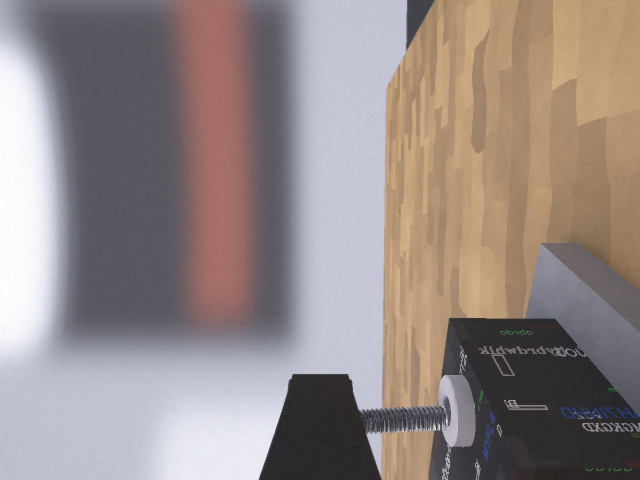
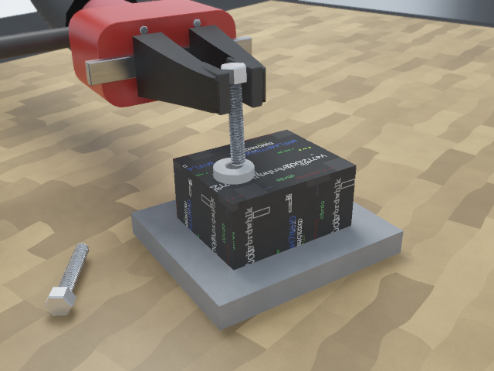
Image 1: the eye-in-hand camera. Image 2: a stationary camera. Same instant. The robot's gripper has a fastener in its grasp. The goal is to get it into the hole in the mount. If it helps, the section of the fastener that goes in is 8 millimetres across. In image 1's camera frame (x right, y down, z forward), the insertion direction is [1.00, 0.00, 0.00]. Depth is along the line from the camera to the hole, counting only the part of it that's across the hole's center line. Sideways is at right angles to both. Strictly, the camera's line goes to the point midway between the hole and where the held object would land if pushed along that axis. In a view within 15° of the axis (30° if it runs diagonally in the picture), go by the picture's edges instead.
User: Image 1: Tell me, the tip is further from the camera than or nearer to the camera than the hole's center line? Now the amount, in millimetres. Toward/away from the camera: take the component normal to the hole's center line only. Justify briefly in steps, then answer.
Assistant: Image 1: tip at (444, 417), hole at (446, 409)
Image 2: tip at (238, 163), hole at (233, 165)
Let g be the gap along the axis, d the offset away from image 1's camera, and s the offset downward in image 1
s ≈ 2.2 mm
In image 1 it looks 0.9 mm out along the axis: 0.97 g + 0.25 d = 0.9
In image 2 it looks 2.5 mm across the axis (right is positive): 0.97 d + 0.26 s = 2.5
Solving: g = 0.4 mm, d = 2.0 mm
So: 2.0 mm further
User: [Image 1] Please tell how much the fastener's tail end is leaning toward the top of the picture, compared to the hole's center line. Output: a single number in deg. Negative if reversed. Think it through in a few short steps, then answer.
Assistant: Tip at (444, 417)
20 mm back along its center line: (384, 420)
If it were straight, that would be at (383, 417)
The difference has a component of 3.3 px toward the bottom of the picture
At about 3.29 px/mm, that's 3.3 / 3.29 = 1.0 mm
Its tail end leans asin(1.0 / 20) = 3° that way, so its tip points toward the top of the picture
So: -3
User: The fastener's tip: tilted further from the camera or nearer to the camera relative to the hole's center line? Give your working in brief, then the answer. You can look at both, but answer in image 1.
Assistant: If it were straight, the fastener would be seen about 76° from end-on
It's seen about 73° from end-on
Its tail end leans 76 - 73 = 3° nearer to the camera, so its tip points further from the camera
So: Further
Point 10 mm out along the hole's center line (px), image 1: (416, 409)
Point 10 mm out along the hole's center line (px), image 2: (233, 148)
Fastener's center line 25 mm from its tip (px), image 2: (235, 118)
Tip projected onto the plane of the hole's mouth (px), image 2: (238, 164)
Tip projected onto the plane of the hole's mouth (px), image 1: (445, 417)
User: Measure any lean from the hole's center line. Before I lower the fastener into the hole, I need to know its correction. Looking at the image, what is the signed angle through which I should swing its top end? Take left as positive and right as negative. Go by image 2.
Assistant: -2°
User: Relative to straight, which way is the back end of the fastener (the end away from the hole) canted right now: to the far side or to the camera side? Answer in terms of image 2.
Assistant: Far side
